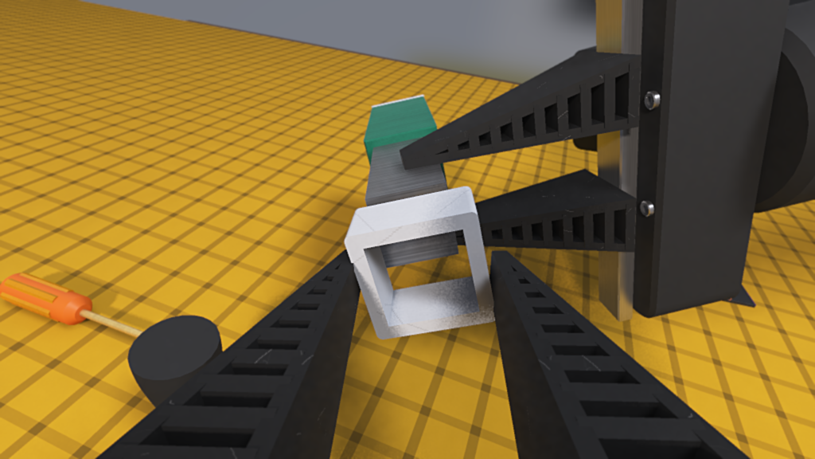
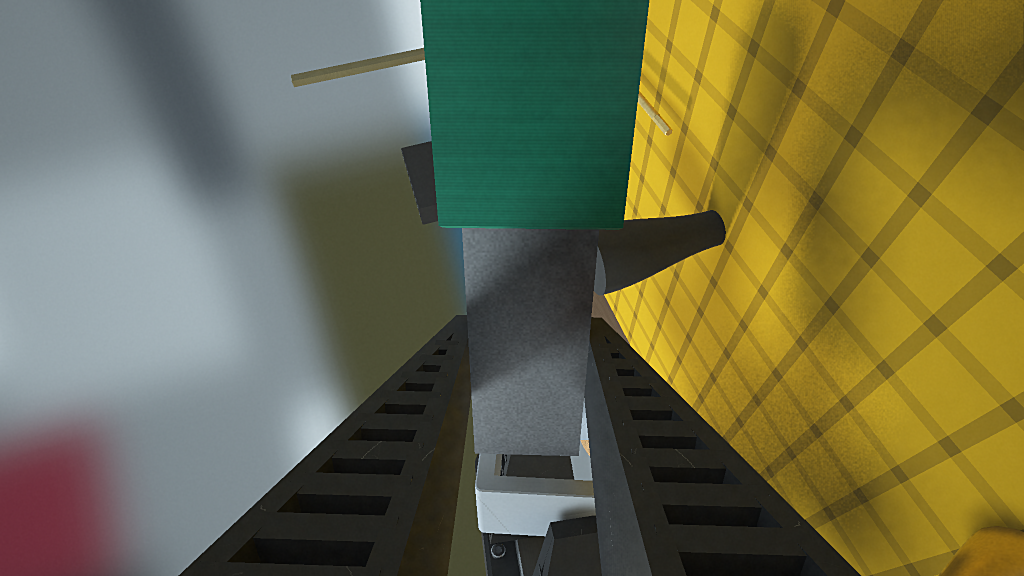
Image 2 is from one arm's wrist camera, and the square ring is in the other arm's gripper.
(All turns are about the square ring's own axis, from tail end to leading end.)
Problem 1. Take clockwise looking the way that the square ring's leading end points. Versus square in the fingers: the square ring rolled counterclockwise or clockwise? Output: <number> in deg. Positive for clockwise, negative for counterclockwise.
-13

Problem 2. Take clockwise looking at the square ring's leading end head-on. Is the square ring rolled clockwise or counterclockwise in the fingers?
clockwise

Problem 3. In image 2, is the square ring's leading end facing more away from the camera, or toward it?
toward

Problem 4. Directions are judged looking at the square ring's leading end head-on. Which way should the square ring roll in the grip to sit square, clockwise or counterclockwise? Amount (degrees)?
13° counterclockwise
